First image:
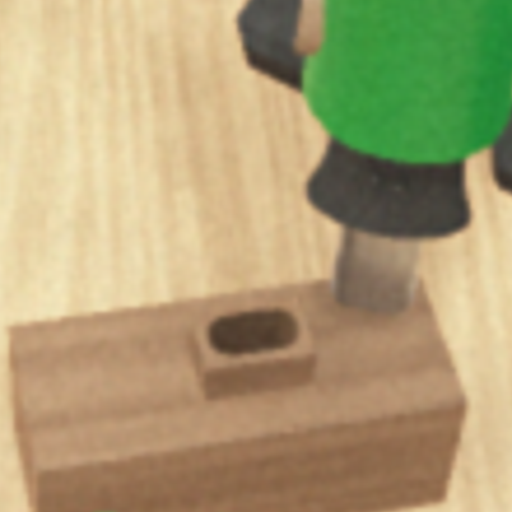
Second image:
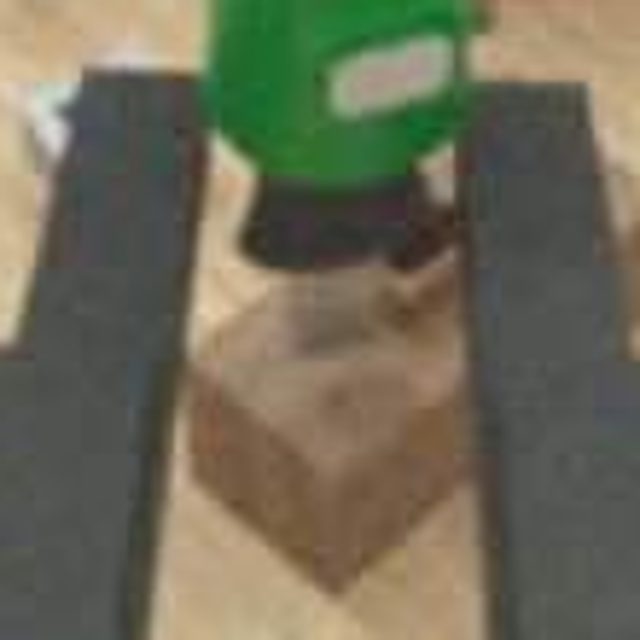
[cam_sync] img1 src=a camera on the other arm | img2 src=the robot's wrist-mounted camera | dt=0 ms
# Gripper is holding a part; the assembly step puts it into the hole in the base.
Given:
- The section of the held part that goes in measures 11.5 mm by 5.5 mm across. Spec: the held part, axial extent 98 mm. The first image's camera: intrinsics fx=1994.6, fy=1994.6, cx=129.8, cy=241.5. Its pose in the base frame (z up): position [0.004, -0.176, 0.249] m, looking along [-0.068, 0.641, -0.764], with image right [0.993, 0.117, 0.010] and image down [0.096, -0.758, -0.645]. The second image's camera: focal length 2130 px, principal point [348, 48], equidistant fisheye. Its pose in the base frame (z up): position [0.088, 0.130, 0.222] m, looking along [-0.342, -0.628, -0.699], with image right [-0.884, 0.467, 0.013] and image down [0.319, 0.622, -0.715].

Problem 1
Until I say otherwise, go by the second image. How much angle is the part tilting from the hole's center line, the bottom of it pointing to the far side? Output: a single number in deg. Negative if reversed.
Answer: 1
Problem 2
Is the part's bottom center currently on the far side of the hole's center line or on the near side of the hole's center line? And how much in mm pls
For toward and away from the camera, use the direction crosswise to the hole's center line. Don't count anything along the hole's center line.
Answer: Near side, 14.7 mm
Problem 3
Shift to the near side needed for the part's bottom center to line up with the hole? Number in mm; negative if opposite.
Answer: -14.7
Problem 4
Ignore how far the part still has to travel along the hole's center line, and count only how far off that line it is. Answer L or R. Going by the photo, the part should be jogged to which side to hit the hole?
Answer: R
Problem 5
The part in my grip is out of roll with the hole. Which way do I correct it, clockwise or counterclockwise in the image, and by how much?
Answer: Counterclockwise, by 25°.
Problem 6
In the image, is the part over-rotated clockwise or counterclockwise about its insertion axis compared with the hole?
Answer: clockwise
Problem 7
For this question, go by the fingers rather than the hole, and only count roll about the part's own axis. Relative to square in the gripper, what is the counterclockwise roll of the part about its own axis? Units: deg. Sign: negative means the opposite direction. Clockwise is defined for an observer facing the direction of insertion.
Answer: 22
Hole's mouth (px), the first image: [253, 331]
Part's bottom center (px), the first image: [370, 296]
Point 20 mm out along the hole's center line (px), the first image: [262, 237]
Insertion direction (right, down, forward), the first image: [-0.01, 0.64, 0.76]
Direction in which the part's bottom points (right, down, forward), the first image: [-0.03, 0.66, 0.75]
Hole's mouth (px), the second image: [422, 238]
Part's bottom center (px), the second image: [335, 333]
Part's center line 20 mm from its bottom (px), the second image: [336, 219]
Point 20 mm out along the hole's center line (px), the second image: [429, 120]
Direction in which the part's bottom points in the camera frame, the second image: [-0.01, 0.70, 0.72]
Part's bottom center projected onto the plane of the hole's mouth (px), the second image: [335, 334]
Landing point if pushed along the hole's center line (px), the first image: [370, 297]
